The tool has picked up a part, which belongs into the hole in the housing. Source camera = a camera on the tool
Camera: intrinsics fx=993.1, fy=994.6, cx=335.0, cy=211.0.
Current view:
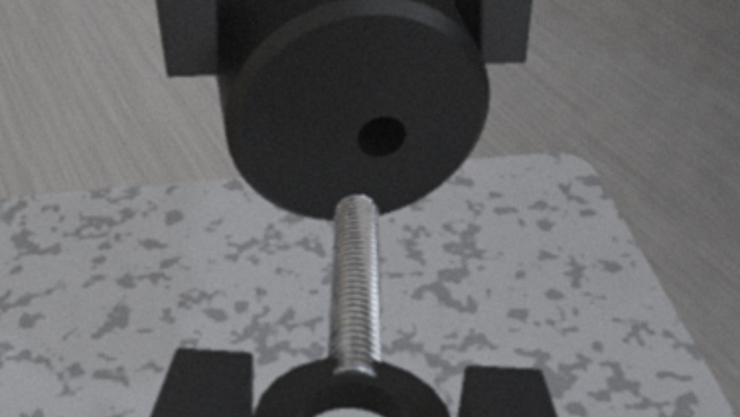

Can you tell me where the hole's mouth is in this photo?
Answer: [381, 137]
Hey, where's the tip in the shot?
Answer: [356, 212]
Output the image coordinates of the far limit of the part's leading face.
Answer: [362, 230]
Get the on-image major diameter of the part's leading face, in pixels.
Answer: 43
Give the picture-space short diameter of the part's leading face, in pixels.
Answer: 37
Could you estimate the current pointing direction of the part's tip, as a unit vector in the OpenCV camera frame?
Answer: [0.03, -0.53, 0.85]
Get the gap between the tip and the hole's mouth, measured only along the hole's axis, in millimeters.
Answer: 11.0
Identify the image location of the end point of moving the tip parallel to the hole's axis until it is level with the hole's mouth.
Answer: [342, 163]
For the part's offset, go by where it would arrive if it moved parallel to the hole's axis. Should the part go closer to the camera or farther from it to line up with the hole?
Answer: Closer
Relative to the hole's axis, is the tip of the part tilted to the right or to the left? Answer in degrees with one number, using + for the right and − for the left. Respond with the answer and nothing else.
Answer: 8.8
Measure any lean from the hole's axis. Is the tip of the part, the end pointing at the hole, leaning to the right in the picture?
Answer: Yes
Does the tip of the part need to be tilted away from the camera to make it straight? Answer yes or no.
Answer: no
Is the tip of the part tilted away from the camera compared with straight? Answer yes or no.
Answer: yes
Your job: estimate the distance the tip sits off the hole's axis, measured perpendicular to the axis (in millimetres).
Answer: 6.8
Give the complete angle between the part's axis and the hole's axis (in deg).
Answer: 14.5
